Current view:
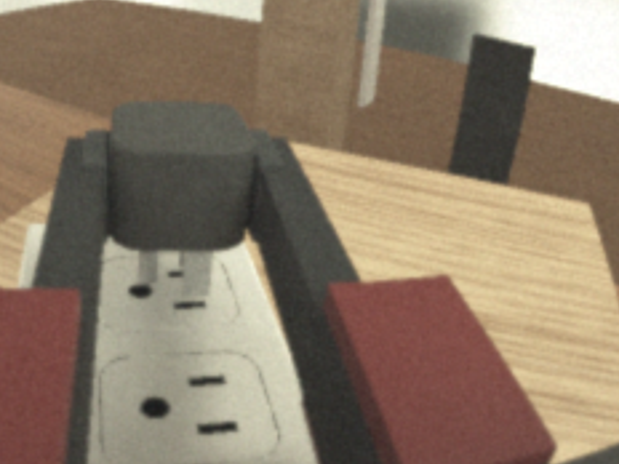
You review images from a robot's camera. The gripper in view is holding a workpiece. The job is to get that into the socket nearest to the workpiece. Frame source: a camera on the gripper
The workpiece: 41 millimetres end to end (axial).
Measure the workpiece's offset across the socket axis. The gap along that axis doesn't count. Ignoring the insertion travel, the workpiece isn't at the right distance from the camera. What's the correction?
Bring it closer to the camera.

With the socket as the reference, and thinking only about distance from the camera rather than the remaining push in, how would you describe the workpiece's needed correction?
Closer to the camera

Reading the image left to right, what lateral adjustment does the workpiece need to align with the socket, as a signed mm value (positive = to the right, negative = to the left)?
-1.6 mm

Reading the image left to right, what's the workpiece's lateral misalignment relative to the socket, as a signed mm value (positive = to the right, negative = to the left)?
+1.6 mm
